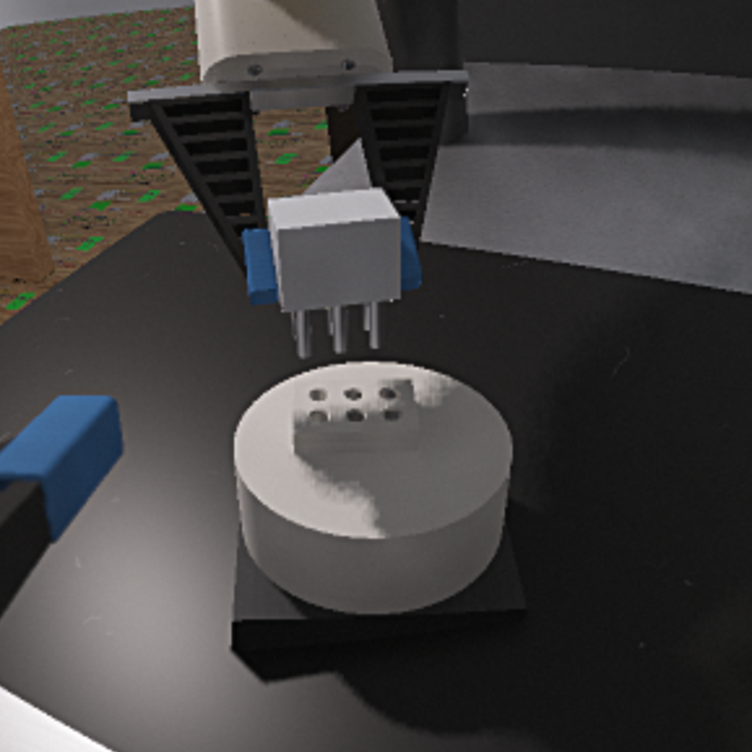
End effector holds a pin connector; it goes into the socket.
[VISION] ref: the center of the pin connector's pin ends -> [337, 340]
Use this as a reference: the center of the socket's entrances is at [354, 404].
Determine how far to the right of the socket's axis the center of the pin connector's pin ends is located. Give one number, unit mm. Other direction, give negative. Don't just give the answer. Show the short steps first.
Tip at [337, 340], socket at [354, 404]
Gap along the axis ≈ 21.6 mm
Pushed straight in, it lands at [338, 393]
Its miss has a component of 16.4 px left
Scale that way ≈ 2.92 px/mm
Offset = 16.4 / 2.92 = 5.6 mm
So: -5.6

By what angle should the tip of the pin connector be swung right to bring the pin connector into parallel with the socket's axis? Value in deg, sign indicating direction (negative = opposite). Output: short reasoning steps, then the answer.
Tip at [337, 340]
30 mm back along its center line: [334, 258]
If it were straight, that would be at [336, 259]
The difference has a component of 2.7 px left
At about 3.18 px/mm, that's 2.7 / 3.18 = 0.8 mm
Its back end leans asin(0.8 / 30) = 2° that way, so its tip points right
So: -2

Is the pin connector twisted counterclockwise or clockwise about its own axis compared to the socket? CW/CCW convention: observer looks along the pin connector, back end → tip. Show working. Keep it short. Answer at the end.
Across its tip, its midline runs from [296, 345] to [377, 334]
Matched to the socket, that would run from [296, 342] to [378, 338]
So it's rolled about 9° counterclockwise
So: Counterclockwise

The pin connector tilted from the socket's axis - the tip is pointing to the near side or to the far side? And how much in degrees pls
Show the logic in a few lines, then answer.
If it were straight, the pin connector would be seen about 58° from end-on
It's seen about 59° from end-on
Its back end leans 59 - 58 = 1° to the far side, so its tip points to the near side
So: Near side, 1°

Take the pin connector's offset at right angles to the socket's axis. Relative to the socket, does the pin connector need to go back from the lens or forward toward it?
Forward toward the lens, 6.7 mm.

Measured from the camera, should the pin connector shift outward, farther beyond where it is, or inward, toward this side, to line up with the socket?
Inward

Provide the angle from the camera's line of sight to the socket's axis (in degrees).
54°

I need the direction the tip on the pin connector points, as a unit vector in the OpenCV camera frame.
[0.01, 0.85, 0.53]
